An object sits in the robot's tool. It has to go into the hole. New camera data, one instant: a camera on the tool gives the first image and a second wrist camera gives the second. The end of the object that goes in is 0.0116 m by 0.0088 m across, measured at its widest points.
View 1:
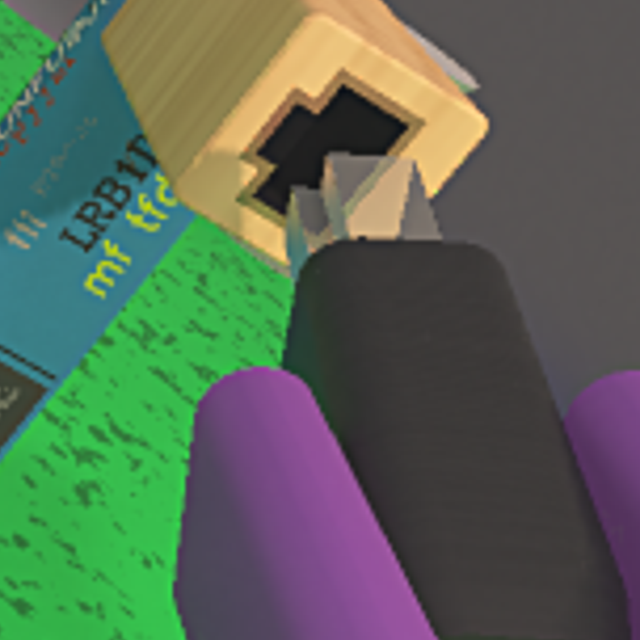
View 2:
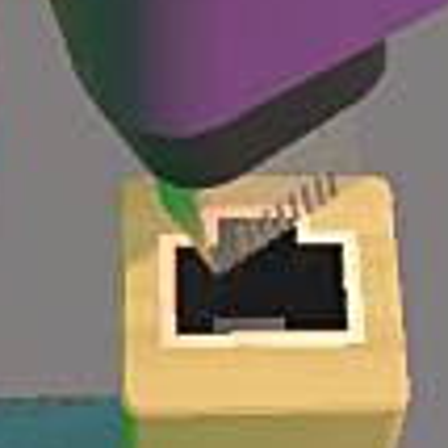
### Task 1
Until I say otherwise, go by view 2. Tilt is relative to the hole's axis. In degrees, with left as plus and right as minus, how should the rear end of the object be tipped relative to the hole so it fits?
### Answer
-10°
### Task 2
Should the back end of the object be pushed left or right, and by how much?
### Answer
Right, 10°
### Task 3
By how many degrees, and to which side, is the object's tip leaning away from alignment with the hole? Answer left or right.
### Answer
10 degrees, right
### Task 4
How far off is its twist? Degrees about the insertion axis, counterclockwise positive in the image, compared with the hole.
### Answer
+31
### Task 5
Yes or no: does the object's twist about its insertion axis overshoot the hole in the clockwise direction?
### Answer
No
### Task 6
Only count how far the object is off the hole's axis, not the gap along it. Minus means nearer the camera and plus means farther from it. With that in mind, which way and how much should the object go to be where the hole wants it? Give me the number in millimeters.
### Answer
-1 mm
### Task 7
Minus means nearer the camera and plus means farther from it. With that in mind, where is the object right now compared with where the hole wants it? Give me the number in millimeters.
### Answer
+1 mm
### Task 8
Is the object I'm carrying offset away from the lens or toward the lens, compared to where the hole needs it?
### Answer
It's offset away from the lens.
